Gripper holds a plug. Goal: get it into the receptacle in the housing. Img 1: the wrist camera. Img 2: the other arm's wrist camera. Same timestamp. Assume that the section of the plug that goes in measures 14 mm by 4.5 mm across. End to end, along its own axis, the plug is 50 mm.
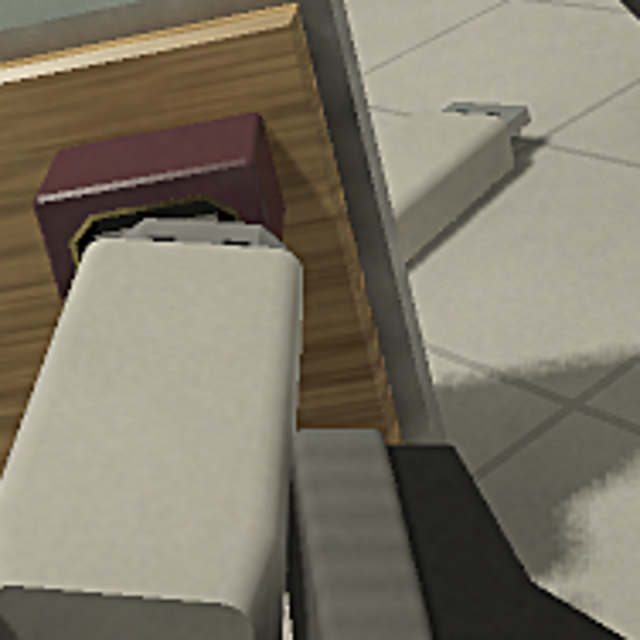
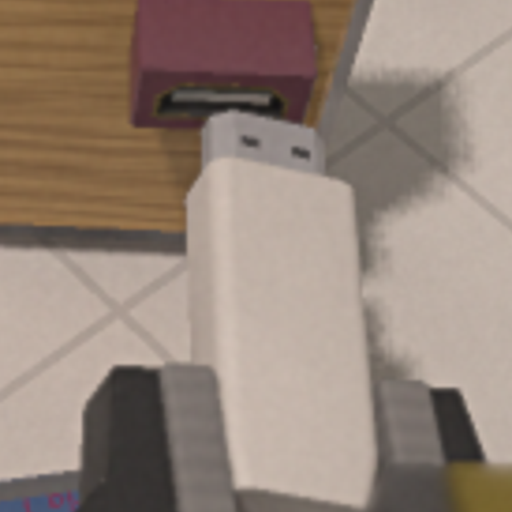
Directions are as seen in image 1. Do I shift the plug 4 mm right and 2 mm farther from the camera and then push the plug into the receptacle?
Not yet. That move goes the wrong way. Twist the plug 14.5 degrees counterclockwise, as seen from its back end. Shift the plug 4 mm left and 2 mm farther from the camera. Then guide it straight in.
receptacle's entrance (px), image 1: (155,235)
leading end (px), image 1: (203,244)
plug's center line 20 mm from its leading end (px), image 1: (177,368)
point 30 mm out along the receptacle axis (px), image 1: (102,426)
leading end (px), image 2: (265,130)
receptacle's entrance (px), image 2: (221,102)
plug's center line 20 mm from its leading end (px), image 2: (273,272)
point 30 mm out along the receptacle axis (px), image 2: (231,317)
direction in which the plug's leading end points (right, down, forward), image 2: [0.06, -0.86, 0.50]
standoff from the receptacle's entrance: 4 mm
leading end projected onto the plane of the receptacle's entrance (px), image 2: (263,103)
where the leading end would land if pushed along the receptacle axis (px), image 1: (207,223)
